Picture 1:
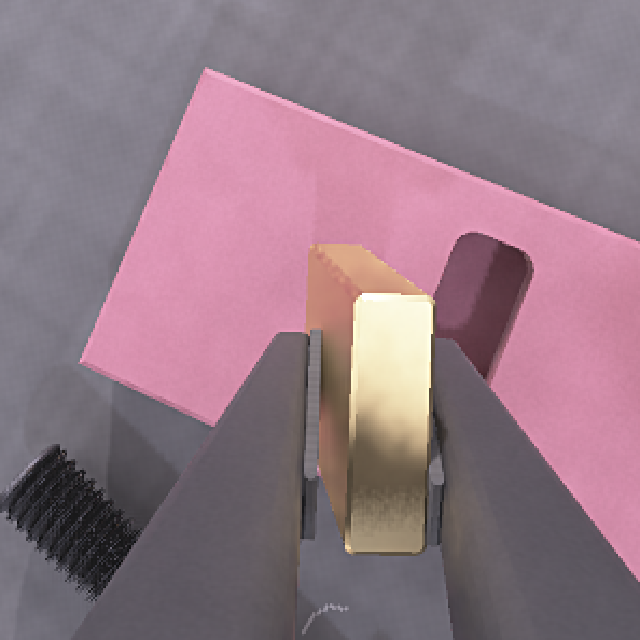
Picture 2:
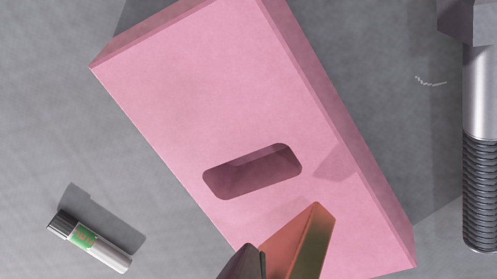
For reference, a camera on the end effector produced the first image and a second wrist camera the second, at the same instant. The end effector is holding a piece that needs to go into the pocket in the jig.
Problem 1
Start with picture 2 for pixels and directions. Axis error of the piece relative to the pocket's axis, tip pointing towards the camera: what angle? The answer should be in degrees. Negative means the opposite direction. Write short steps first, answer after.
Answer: If it were straight, the piece would be seen about 46° from end-on
It's seen about 34° from end-on
Its back end leans 46 - 34 = 12° closer to the camera, so its tip points farther from the camera
Answer: -12

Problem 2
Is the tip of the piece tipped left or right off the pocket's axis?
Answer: Right

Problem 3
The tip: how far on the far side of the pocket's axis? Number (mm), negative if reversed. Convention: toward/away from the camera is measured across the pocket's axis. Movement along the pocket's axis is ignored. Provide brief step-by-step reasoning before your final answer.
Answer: Tip at (296, 233), pocket at (250, 172)
Gap along the axis ≈ 11.9 mm
Pushed straight in, it lands at (299, 208)
Its miss has a component of 25.5 px farther from the camera
Scale that way ≈ 2.23 px/mm
Offset = 25.5 / 2.23 = 11.4 mm
Answer: +11.4

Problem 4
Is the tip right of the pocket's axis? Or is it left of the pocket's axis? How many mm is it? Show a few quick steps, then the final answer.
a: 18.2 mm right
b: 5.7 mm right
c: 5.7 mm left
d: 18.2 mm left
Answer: Tip at (296, 233), pocket at (250, 172)
Gap along the axis ≈ 11.9 mm
Pushed straight in, it lands at (299, 208)
Its miss has a component of 54.3 px right
Scale that way ≈ 2.98 px/mm
Offset = 54.3 / 2.98 = 18.2 mm
Answer: a

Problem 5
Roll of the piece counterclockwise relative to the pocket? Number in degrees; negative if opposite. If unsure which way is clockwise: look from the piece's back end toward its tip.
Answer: +20

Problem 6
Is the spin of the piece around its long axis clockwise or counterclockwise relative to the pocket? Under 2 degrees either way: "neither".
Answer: Counterclockwise
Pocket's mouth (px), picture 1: (464, 332)
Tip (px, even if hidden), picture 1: (333, 331)
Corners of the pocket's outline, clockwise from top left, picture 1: (461, 224), (540, 257), (468, 443), (389, 407)
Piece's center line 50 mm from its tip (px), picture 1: (382, 409)
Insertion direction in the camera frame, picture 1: [0.13, 0.15, 0.98]
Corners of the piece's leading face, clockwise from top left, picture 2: (259, 247), (316, 201), (335, 219), (276, 263)
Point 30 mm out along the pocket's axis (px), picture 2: (233, 238)
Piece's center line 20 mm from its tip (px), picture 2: (281, 269)
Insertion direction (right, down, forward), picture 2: [0.17, -0.58, 0.80]
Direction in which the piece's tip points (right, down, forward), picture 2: [0.29, -0.37, 0.88]
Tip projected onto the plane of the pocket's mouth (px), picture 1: (341, 325)

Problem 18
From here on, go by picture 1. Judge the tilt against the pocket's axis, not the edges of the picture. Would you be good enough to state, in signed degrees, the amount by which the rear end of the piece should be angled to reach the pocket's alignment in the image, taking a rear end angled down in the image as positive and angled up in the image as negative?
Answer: -6°

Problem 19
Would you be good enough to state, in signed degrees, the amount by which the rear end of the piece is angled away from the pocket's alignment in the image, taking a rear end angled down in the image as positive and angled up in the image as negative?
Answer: +6°
